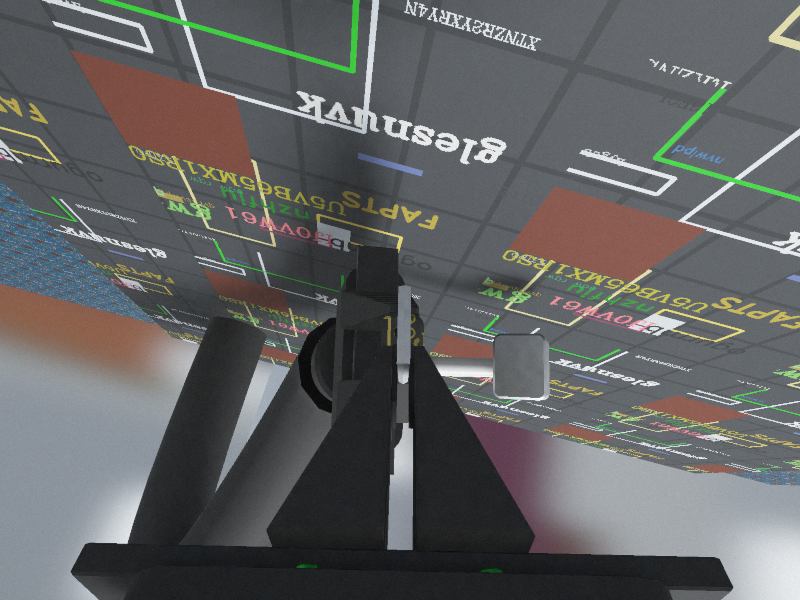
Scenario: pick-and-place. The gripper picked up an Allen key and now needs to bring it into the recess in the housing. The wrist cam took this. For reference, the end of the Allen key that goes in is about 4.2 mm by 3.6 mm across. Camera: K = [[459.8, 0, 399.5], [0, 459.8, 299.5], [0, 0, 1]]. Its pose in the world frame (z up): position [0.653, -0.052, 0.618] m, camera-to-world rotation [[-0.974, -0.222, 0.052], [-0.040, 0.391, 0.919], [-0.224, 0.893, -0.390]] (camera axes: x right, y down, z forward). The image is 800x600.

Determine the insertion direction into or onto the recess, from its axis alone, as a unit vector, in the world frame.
[0.00, 0.98, -0.21]
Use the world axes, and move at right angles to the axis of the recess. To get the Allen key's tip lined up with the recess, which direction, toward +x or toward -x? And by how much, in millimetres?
5.7 mm +x
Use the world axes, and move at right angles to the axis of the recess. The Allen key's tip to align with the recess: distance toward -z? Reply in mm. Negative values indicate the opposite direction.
17.4
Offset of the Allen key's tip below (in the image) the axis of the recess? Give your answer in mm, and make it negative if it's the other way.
18.6
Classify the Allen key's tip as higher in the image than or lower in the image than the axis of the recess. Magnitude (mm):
18.6 mm lower
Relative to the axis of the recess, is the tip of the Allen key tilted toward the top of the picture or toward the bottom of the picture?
Down
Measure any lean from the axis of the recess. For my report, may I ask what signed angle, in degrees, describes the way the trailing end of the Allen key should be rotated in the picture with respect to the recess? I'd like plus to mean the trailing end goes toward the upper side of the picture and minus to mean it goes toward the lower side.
-5°
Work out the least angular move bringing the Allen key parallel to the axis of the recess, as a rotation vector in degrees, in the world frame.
[-4, 0, -1]
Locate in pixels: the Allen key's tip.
(403,378)
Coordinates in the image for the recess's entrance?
(399,332)
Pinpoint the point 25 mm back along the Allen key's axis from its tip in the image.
(403,370)
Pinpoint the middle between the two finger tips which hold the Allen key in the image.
(403,357)
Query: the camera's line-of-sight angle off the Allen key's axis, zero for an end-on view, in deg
6
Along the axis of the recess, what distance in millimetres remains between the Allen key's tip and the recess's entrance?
Hard to tell when looking along the axis: probably 0 to 18 mm. A look from the side would settle it.
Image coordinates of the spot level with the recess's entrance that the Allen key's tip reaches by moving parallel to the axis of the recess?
(403,379)
